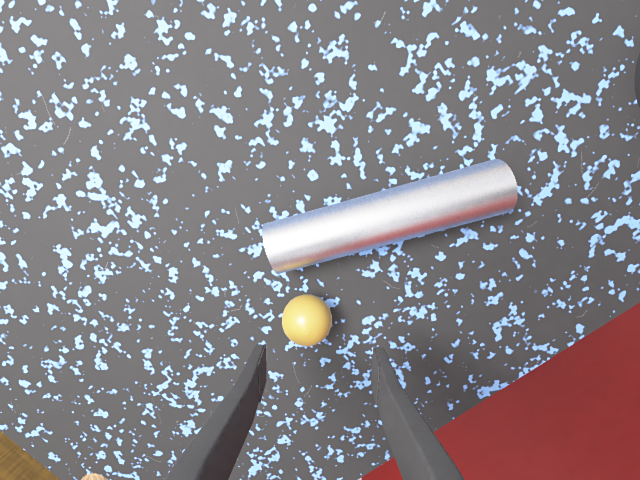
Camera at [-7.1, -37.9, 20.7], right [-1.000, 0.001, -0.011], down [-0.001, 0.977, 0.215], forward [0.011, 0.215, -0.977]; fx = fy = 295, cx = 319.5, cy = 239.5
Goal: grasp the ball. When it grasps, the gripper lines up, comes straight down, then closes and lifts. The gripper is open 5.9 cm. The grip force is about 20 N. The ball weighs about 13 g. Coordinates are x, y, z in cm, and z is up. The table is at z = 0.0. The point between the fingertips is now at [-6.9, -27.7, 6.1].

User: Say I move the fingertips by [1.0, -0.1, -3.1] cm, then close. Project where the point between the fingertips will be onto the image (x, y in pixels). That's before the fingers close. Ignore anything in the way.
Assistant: [305, 332]

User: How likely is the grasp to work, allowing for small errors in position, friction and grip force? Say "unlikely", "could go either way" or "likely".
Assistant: unlikely

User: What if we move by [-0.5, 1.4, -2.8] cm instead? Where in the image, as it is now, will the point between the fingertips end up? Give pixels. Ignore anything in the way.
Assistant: [327, 355]

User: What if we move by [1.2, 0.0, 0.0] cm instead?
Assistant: [298, 363]
